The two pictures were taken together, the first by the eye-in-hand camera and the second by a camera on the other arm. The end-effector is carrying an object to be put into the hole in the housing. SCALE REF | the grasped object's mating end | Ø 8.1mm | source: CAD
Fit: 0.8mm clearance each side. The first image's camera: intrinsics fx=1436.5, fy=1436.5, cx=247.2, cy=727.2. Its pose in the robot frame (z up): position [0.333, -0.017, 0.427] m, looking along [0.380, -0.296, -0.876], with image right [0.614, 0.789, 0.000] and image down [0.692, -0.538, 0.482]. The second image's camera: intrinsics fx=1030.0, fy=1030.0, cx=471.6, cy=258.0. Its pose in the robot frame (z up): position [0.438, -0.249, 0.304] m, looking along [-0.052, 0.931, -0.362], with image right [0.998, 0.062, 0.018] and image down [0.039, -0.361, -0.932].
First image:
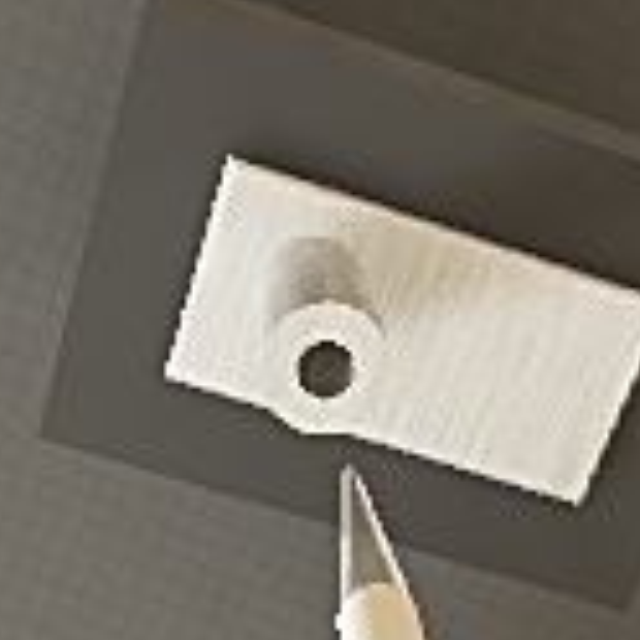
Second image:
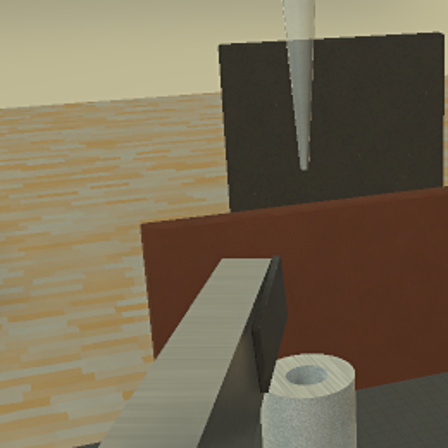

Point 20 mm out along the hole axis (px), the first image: (332,405)

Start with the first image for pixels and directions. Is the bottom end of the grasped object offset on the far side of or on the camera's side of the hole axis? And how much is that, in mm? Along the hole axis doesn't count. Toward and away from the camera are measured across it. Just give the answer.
Far side, 1.2 mm

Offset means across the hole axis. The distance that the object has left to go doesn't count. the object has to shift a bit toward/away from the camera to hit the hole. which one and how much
toward, 1.2 mm
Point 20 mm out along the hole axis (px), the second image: (303,293)
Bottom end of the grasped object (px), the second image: (304,168)
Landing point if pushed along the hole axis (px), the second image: (313,375)
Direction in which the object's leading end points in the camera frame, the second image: [-0.03, 0.93, 0.37]
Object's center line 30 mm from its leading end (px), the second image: (299,22)
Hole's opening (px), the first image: (325,370)
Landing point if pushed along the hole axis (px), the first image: (331,376)
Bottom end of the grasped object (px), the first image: (350,472)
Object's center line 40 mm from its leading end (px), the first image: (373,596)
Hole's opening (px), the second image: (307,375)
